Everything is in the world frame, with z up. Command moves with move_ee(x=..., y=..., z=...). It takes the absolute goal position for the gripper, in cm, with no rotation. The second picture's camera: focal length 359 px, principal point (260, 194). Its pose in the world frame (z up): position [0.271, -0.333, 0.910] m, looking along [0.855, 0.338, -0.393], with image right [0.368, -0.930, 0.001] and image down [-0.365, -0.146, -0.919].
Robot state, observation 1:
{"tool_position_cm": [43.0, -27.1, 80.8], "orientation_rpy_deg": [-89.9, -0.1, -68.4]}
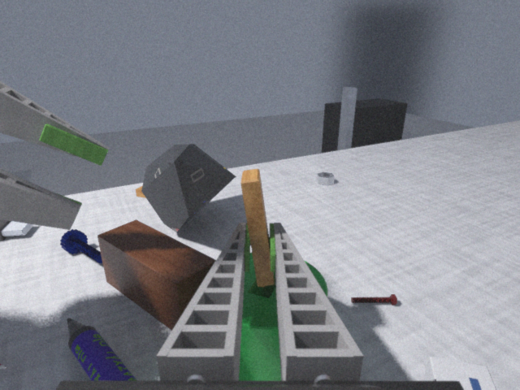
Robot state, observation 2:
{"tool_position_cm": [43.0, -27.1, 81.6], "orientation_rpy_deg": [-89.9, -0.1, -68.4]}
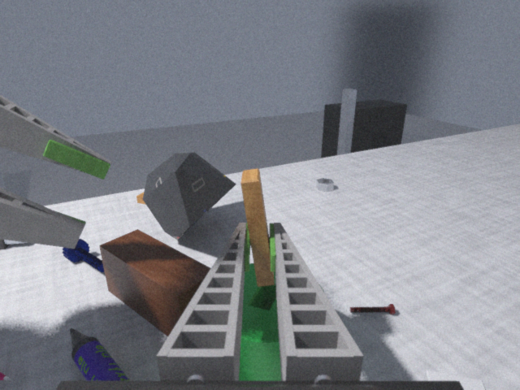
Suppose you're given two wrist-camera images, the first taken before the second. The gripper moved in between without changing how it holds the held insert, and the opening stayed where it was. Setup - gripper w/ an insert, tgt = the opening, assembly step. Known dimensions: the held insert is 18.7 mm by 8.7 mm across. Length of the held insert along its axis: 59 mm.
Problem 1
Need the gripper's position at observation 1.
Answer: [43.0, -27.1, 80.8]
